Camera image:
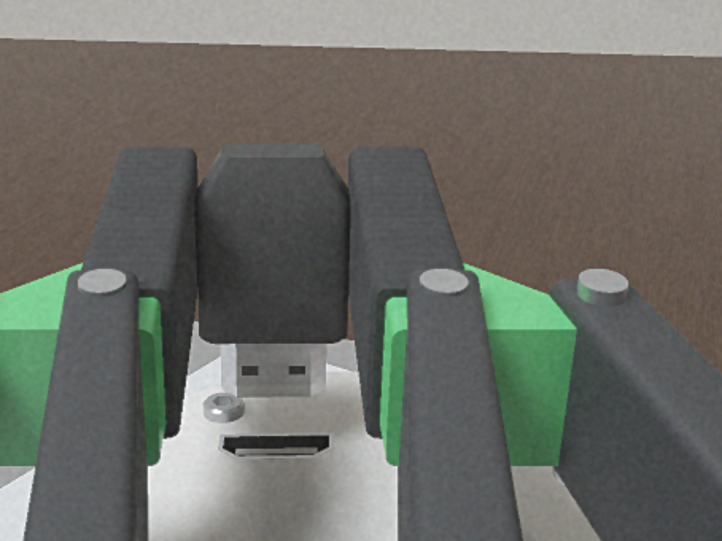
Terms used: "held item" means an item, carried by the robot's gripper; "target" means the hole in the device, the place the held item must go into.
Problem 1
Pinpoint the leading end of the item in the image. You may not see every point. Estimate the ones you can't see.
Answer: [273, 389]
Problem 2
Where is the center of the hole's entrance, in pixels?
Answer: [276, 445]
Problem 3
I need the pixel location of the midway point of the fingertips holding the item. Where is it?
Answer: [272, 212]
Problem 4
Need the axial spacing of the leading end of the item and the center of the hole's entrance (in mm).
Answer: 8.8 mm
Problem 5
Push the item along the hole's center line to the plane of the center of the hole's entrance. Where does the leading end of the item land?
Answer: [276, 446]
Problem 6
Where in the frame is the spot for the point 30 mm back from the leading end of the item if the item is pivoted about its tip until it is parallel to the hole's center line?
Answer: [264, 176]
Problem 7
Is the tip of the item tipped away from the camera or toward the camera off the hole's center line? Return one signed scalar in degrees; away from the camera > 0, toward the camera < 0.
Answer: 4
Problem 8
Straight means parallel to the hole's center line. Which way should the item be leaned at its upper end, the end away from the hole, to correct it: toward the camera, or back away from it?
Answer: Back away from it
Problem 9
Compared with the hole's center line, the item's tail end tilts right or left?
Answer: right
